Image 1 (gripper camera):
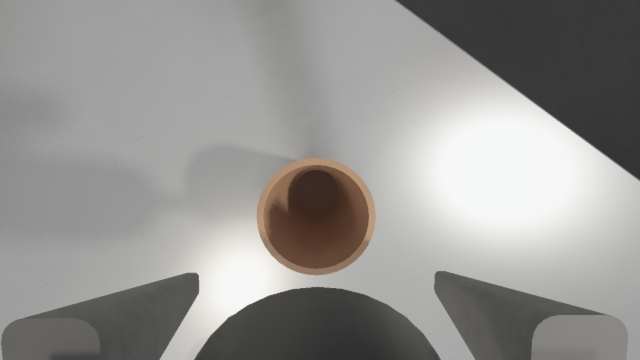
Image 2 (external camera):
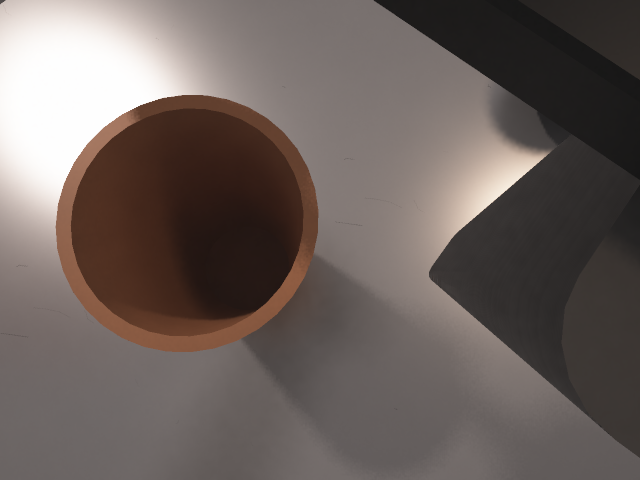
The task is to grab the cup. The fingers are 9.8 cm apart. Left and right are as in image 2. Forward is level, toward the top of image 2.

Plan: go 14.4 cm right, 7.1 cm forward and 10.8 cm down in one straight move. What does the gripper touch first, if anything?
Nothing
